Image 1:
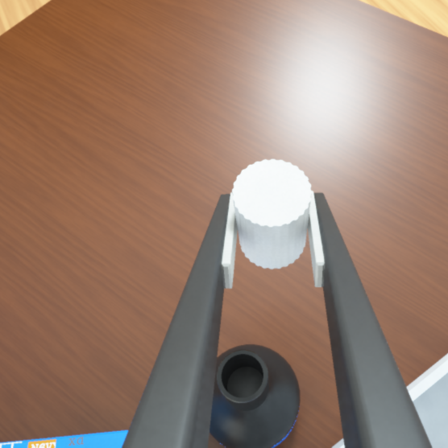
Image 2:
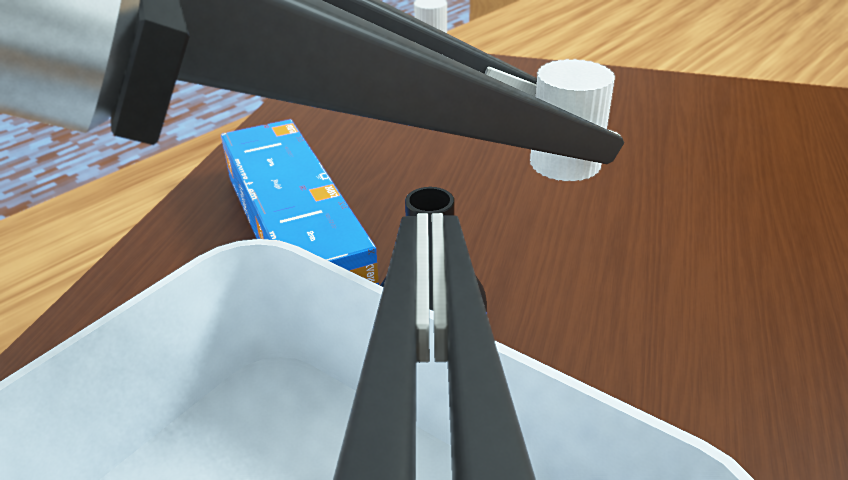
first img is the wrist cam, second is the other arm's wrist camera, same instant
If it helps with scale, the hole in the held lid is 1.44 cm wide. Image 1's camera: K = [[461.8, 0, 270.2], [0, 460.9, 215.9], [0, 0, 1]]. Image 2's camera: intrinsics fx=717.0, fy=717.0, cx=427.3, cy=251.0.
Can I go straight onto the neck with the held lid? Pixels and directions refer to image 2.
No. Shift the held lid 37 mm left and 8 mm closer to the camera. Then guide it straight on.
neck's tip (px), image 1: (242, 375)
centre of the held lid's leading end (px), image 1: (272, 238)
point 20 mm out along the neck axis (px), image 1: (236, 359)
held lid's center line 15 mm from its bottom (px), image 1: (272, 213)
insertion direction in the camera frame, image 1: [0.01, 0.48, 0.87]
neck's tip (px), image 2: (429, 199)
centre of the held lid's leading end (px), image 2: (565, 162)
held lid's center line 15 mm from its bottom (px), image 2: (571, 112)
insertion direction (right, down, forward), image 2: [0.01, 0.79, 0.61]
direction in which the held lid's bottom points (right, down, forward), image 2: [0.01, 0.79, 0.61]
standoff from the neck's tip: 9 mm
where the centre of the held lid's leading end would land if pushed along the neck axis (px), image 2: (562, 189)
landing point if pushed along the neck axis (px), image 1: (272, 251)

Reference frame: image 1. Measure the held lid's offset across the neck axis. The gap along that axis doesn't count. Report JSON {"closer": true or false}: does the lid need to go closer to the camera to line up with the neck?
{"closer": true}

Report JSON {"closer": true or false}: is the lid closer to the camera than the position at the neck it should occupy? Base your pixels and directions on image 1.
{"closer": false}
